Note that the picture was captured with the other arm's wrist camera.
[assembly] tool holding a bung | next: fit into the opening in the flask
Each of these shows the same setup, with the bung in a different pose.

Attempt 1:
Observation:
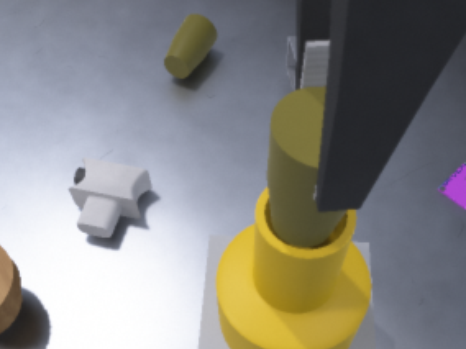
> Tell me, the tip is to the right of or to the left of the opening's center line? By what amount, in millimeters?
left, 0.7 mm

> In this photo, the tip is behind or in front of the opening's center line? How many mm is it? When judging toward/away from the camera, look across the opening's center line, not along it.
in front, 3.4 mm

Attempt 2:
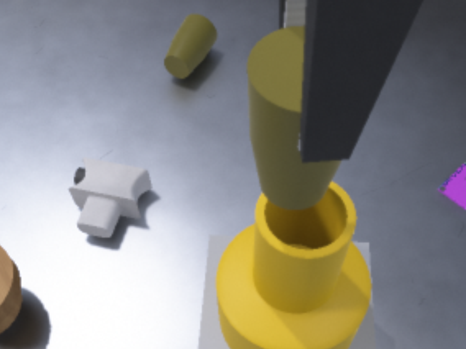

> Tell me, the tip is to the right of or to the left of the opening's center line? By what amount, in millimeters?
left, 5.6 mm

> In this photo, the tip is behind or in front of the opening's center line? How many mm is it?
in front, 1.7 mm

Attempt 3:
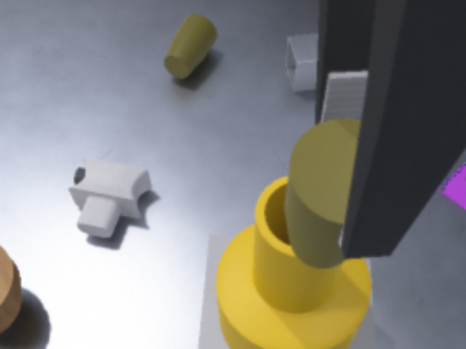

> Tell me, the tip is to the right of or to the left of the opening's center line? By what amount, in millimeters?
right, 6.7 mm

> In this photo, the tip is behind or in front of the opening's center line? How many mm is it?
in front, 11.0 mm

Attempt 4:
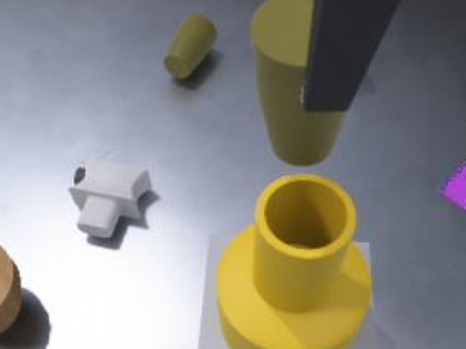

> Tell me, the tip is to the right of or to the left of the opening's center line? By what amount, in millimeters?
left, 5.0 mm

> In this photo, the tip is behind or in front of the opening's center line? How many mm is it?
behind, 16.5 mm

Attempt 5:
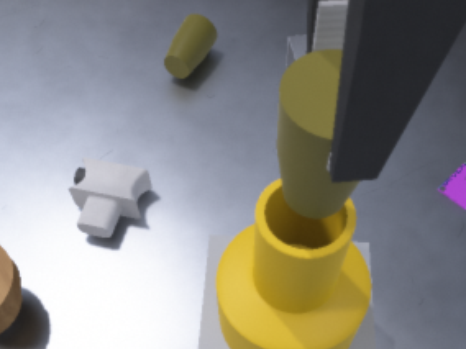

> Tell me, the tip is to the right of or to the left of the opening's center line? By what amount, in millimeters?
right, 1.5 mm

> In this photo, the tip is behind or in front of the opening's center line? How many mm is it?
behind, 1.9 mm

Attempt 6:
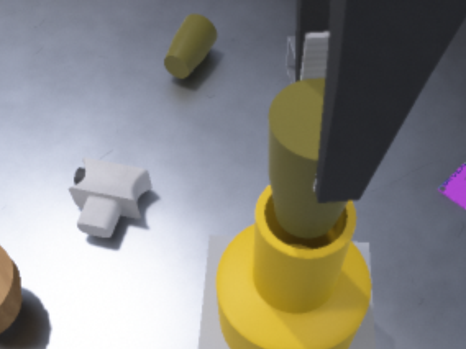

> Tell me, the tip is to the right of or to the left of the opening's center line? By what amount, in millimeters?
0.0 mm

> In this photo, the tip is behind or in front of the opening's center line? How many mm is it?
0.0 mm

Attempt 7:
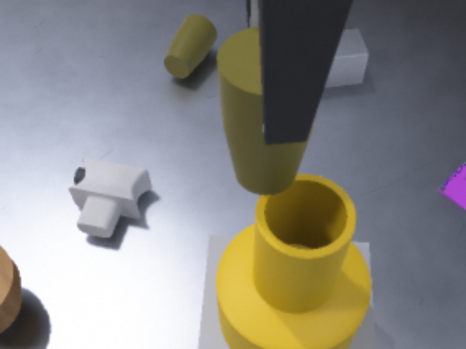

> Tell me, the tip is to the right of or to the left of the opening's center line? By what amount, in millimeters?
left, 15.2 mm

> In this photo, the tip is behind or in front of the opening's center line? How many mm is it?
behind, 10.3 mm

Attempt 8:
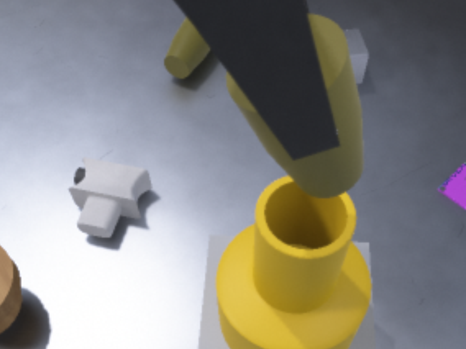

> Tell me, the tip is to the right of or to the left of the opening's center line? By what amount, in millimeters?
right, 4.3 mm

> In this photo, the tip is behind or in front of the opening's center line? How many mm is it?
behind, 1.5 mm
